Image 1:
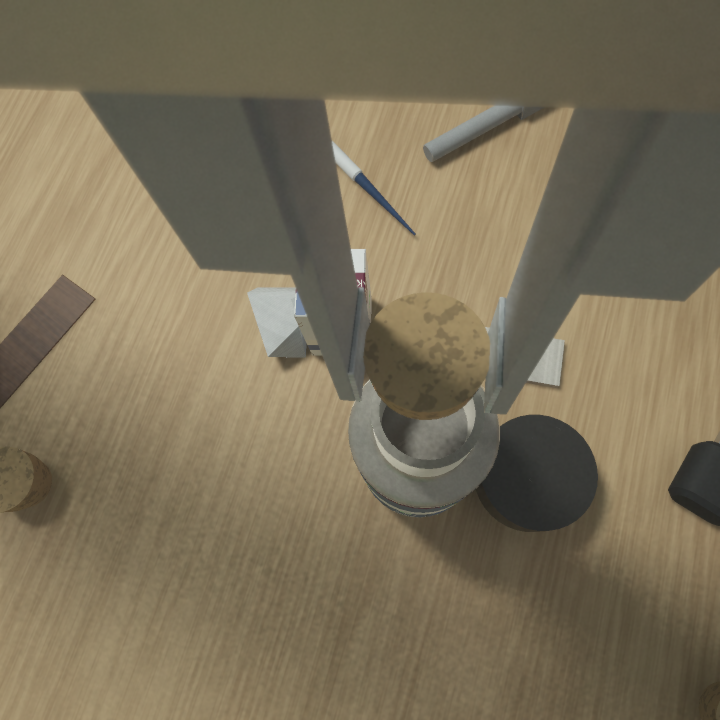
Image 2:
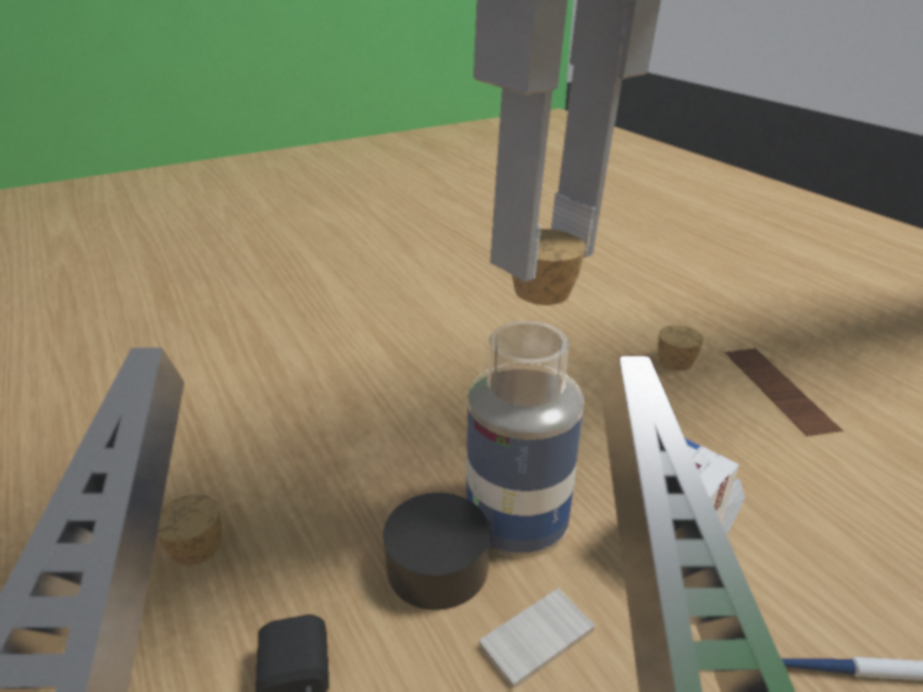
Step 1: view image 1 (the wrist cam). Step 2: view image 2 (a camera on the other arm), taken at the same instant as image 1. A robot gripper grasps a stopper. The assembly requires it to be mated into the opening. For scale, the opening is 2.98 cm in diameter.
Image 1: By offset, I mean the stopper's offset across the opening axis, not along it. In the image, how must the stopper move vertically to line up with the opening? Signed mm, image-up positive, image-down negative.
-4 mm
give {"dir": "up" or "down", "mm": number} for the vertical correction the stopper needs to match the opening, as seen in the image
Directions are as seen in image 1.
{"dir": "down", "mm": 4}
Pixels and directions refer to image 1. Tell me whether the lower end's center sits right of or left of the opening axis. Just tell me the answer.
left
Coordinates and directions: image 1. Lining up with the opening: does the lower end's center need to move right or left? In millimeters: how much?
right, 2 mm
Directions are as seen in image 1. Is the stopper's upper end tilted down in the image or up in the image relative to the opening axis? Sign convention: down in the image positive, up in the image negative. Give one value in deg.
-2
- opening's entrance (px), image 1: (427, 411)
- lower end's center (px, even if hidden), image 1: (424, 378)
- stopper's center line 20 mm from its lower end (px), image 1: (426, 353)
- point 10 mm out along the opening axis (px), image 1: (428, 404)
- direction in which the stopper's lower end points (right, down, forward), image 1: [0.08, 0.33, 0.94]
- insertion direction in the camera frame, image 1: [0.07, 0.29, 0.95]
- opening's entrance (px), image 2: (528, 340)
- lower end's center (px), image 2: (541, 291)
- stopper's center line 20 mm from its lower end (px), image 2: (547, 248)
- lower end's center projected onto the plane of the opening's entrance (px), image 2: (538, 342)
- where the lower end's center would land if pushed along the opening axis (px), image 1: (421, 399)
